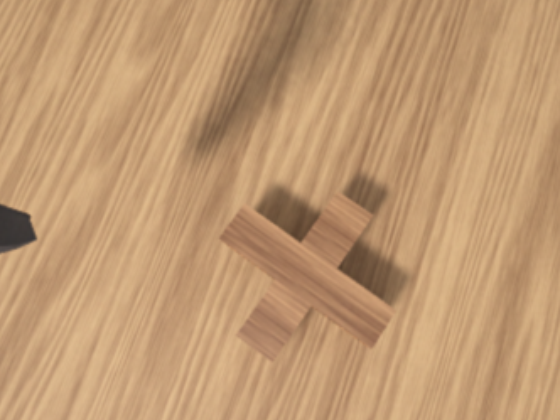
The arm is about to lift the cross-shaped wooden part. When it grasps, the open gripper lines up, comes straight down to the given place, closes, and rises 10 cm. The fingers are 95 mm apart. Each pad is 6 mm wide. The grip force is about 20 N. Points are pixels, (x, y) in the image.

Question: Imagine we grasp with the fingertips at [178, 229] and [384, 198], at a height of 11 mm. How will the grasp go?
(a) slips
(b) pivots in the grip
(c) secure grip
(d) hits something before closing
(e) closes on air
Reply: a
